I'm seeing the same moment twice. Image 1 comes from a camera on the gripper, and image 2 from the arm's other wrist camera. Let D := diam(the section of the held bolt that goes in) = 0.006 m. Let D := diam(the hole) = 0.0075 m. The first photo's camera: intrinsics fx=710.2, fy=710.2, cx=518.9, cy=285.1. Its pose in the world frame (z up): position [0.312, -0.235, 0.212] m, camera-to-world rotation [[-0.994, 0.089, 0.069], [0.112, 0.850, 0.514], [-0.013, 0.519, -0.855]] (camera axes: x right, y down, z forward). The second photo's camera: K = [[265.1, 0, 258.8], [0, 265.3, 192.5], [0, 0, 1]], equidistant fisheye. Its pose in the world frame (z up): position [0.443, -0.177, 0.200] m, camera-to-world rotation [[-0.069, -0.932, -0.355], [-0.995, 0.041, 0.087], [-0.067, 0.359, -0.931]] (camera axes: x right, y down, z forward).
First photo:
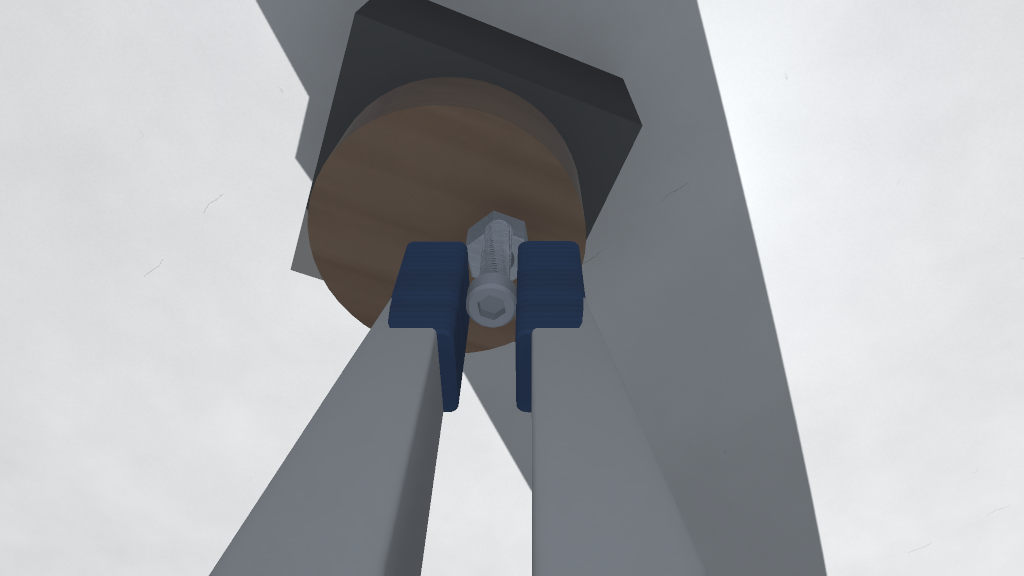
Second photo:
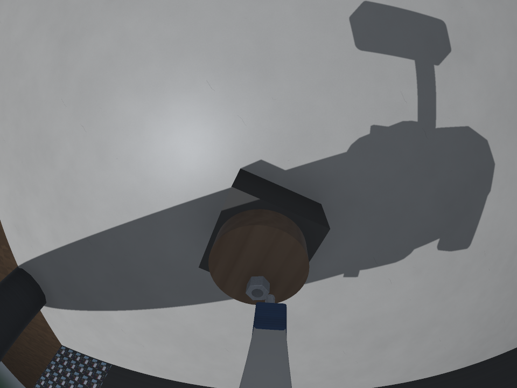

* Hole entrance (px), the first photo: (497, 259)
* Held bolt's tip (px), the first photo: (498, 231)
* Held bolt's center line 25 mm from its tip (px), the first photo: (493, 293)
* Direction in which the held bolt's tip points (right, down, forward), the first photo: [0.02, -0.52, 0.86]
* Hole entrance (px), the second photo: (257, 293)
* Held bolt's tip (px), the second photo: (270, 297)
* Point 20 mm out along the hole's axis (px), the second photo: (254, 316)
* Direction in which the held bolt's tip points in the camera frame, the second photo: [0.06, -0.35, 0.93]
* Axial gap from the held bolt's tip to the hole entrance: 2.5 mm
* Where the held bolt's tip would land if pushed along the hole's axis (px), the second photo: (270, 294)
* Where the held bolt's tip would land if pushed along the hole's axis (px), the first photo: (499, 226)

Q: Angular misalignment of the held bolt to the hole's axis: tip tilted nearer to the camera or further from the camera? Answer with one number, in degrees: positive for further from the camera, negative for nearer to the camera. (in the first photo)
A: 0

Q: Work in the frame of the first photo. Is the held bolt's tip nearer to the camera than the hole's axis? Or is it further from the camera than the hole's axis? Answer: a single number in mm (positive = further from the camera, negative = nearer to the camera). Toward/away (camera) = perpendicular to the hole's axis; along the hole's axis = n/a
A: -8.2

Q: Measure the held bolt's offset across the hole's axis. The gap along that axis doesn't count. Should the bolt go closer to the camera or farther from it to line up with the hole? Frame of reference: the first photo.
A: Farther

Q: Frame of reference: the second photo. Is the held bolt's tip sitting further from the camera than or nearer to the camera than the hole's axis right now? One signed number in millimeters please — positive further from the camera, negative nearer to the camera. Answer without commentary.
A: 0.5
